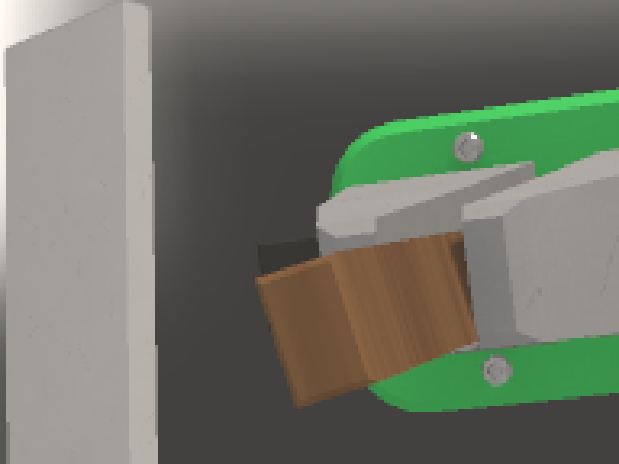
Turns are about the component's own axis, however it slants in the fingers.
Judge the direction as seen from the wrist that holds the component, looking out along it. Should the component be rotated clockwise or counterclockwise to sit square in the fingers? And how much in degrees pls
Counterclockwise, 11°

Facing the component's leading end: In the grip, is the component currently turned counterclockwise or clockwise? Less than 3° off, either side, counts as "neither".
Counterclockwise
